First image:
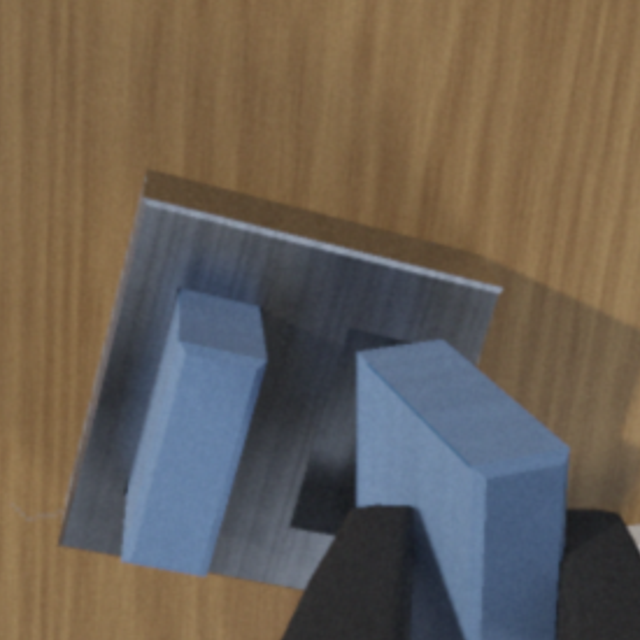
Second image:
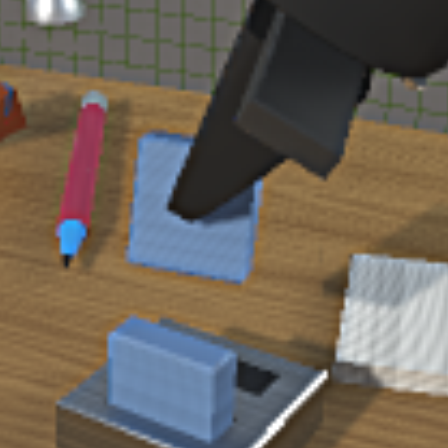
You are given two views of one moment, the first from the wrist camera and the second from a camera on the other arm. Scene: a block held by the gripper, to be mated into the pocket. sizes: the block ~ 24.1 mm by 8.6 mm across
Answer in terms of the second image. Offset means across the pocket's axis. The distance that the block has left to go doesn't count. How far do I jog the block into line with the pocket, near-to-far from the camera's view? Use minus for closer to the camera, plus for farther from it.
-3.0 mm

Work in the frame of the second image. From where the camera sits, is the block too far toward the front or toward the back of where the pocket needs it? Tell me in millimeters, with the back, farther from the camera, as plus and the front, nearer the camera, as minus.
+3.0 mm

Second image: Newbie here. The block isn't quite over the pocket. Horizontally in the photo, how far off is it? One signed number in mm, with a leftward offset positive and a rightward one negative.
+6.6 mm

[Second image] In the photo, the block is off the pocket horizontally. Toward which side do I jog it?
The right side

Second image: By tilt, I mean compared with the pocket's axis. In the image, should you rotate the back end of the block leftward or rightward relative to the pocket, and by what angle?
Leftward, 5°

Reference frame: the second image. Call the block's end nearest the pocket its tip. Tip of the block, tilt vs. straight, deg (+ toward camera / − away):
14°

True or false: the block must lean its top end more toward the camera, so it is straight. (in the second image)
True
